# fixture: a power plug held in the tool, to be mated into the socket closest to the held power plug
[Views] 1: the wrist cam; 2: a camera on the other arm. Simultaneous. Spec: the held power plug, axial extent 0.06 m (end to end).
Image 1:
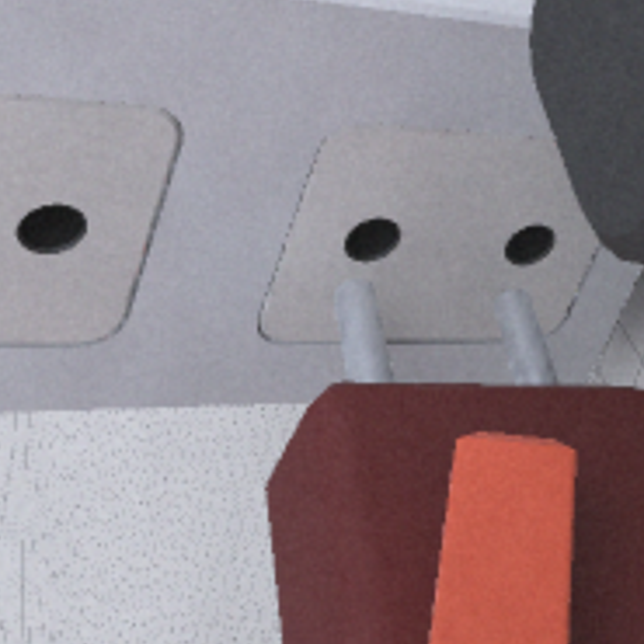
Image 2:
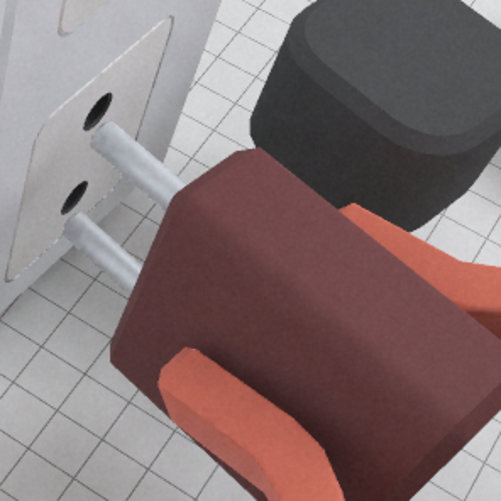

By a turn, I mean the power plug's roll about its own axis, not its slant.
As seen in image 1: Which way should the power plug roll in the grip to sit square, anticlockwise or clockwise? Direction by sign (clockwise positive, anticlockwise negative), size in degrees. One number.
-18

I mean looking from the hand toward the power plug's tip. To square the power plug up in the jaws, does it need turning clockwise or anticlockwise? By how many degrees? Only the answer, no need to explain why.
18 degrees anticlockwise

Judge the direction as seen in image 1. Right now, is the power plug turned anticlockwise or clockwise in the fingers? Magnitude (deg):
18 degrees clockwise
